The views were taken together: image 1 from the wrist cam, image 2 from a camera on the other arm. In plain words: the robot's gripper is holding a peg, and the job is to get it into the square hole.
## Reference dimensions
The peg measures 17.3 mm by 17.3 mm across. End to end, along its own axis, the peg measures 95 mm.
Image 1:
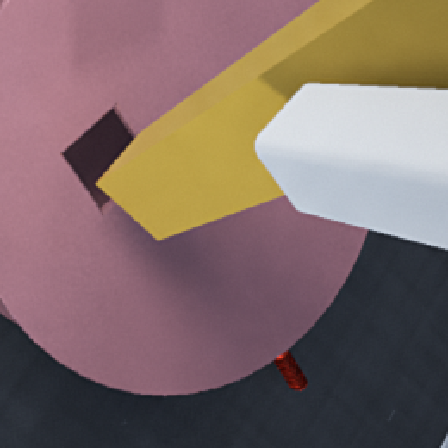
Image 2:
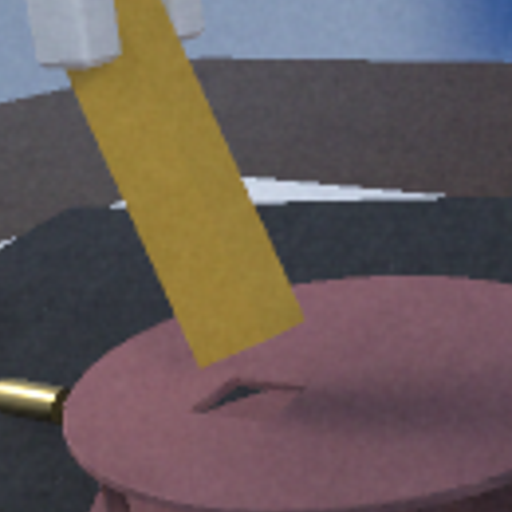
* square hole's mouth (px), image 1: (110, 158)
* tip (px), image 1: (149, 184)
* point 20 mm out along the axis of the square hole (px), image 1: (165, 171)
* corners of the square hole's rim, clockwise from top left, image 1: (63, 153), (116, 105), (155, 163), (104, 212)
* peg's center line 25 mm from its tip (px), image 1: (205, 153)
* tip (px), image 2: (253, 344)
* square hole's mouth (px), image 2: (250, 397)
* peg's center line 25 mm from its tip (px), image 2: (204, 234)
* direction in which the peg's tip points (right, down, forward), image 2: [0.41, 0.91, 0.02]
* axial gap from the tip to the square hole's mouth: 13.3 mm
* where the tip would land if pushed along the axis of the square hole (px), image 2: (261, 402)
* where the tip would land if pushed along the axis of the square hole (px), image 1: (114, 174)

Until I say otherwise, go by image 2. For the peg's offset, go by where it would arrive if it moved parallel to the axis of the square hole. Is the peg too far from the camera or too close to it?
Too close to the camera, by 3.4 mm.

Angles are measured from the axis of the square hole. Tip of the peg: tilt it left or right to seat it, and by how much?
Left by 17°

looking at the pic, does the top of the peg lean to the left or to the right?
left

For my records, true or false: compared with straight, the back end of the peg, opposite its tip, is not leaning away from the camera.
False

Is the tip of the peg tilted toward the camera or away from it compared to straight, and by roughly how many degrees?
Toward the camera, 20°

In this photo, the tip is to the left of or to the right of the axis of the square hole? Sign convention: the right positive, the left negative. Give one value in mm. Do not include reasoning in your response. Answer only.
+2.2

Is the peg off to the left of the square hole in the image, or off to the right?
It's off to the right.

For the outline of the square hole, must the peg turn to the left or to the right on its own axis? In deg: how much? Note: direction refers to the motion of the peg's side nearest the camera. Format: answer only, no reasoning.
4° left
